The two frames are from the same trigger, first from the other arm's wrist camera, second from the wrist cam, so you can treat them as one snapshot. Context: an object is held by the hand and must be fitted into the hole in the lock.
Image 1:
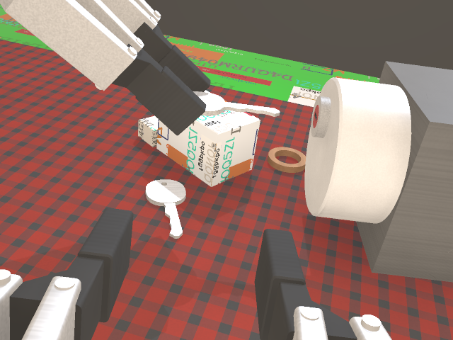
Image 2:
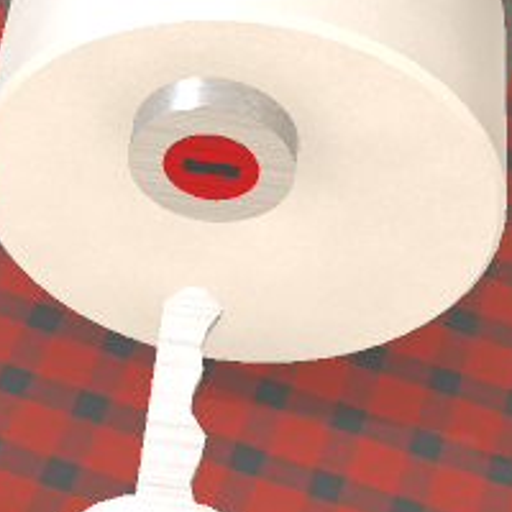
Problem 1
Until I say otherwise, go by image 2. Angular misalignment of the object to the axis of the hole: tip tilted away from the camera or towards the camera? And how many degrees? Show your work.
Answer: Tip at (195, 291)
30 mm back along its center line: (168, 489)
If it were straight, that would be at (167, 489)
The difference has a component of 0.0 px towards the camera
At about 3.89 px/mm, that's 0.0 / 3.89 = 0.0 mm
Its tail end leans asin(0.0 / 30) = 0° that way
Answer: 0°

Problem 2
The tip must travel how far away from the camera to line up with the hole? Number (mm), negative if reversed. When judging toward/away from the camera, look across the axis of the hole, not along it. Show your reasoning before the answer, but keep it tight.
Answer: Image 2: tip at (195, 291), hole at (211, 168)
Image 1: tip at (279, 113), hole at (315, 116)
Let g be the gap along the axis, d the offset away from image 2's camera, and s the offset to the right in image 2
s ≈ 0.2 mm
In image 2 it looks 16.3 mm out along the axis: 0.75 g + 0.66 d = 16.3
In image 1 it looks 0.8 mm across the axis (down is positive): 0.91 d + 0.41 s = 0.8
Solving: g = 21.0 mm, d = 0.8 mm
Answer: -0.8

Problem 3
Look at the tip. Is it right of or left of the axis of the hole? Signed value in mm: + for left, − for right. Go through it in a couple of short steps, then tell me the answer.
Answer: Tip at (195, 291), hole at (211, 168)
Gap along the axis ≈ 21.1 mm
Pushed straight in, it lands at (211, 171)
Its miss has a component of 1.2 px right
Scale that way ≈ 7.13 px/mm
Offset = 1.2 / 7.13 = 0.2 mm
Answer: -0.2

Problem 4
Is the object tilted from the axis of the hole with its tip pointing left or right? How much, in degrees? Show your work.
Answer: Tip at (195, 291)
30 mm back along its center line: (168, 489)
If it were straight, that would be at (167, 489)
The difference has a component of 0.7 px right
At about 8.24 px/mm, that's 0.7 / 8.24 = 0.1 mm
Its tail end leans asin(0.1 / 30) = 0° that way
Answer: 0°
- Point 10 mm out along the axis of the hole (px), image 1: (298, 114)
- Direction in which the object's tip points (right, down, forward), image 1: [0.99, 0.12, 0.03]
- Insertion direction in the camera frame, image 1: [0.99, 0.12, 0.03]
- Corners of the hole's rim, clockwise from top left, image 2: (183, 157), (241, 166), (239, 178), (181, 169)
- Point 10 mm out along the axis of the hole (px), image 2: (203, 223)
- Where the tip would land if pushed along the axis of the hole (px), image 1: (315, 117)
